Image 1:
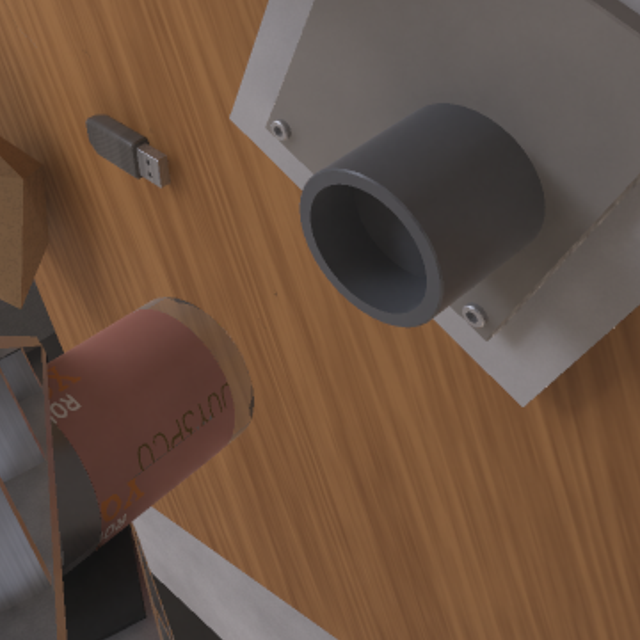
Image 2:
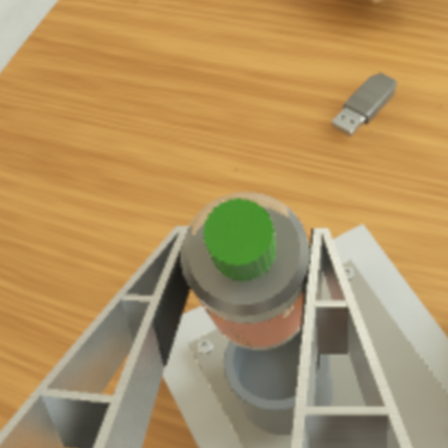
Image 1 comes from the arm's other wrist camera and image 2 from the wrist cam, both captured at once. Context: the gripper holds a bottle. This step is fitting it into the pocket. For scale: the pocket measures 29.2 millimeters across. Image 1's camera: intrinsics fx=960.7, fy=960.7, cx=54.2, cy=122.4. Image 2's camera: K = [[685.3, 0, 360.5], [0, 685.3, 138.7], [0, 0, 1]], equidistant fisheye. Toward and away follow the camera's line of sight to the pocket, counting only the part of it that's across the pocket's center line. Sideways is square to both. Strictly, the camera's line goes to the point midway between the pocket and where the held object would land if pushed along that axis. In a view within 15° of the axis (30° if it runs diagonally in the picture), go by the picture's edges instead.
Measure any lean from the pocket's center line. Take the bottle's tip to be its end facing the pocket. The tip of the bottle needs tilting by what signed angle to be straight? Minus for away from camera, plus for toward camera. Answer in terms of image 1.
+14°

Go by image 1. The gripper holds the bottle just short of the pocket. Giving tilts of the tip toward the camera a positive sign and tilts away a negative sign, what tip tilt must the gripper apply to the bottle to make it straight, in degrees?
+14°
